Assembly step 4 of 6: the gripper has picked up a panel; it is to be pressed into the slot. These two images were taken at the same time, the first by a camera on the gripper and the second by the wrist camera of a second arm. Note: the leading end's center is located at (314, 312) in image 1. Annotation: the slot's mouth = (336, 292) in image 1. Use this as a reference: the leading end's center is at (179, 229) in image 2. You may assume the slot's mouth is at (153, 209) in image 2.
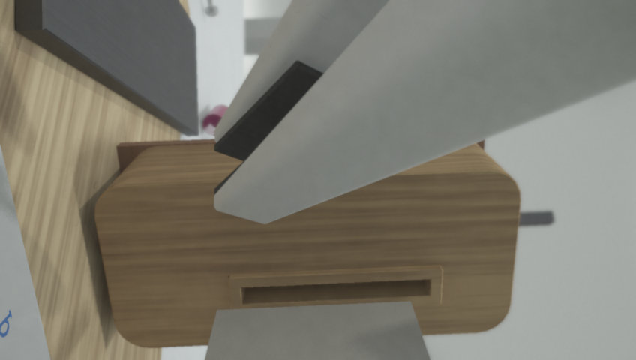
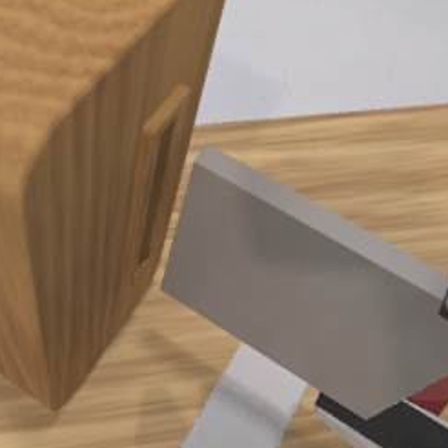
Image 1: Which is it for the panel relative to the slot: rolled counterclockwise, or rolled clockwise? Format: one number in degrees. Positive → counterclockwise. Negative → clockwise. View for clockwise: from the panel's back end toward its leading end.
-0.1
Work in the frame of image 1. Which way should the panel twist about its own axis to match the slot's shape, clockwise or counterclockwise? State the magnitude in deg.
counterclockwise, 0.1°
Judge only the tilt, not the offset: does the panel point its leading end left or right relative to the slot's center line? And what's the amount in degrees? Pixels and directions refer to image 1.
left, 0.2°
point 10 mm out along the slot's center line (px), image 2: (191, 232)
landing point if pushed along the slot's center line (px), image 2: (157, 216)
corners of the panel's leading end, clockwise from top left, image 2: (207, 143), (169, 275), (159, 289), (193, 161)
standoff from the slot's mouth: 6.1 mm
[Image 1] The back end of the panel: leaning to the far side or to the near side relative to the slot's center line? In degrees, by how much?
near side, 0.4°
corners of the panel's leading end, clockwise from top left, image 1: (217, 309), (410, 300), (410, 315), (218, 324)
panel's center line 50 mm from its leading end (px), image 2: (376, 346)
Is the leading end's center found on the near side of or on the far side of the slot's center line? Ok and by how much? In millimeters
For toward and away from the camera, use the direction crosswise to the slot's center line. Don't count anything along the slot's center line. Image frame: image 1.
far side, 3.0 mm
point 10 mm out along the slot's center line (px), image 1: (338, 309)
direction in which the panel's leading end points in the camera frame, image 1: [-0.03, -0.33, 0.94]
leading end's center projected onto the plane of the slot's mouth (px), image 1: (314, 301)
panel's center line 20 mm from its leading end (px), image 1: (316, 353)
